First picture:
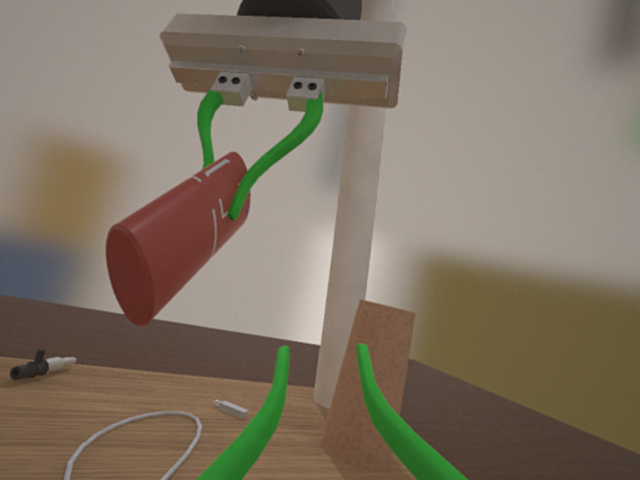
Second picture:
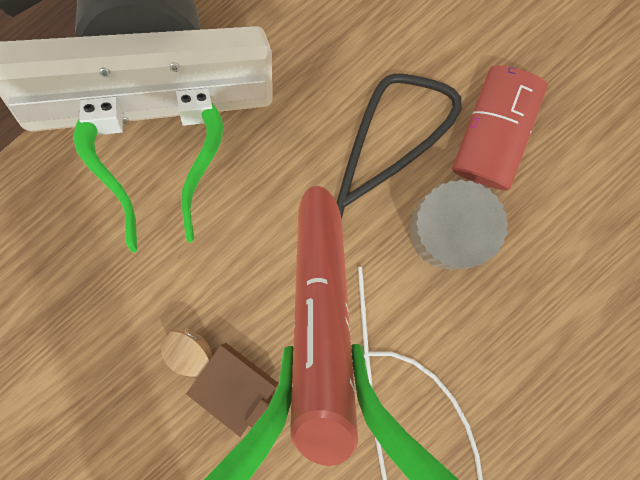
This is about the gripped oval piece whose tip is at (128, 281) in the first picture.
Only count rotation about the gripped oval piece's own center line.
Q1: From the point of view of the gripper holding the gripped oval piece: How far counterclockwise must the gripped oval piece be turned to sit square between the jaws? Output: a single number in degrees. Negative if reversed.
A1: -4
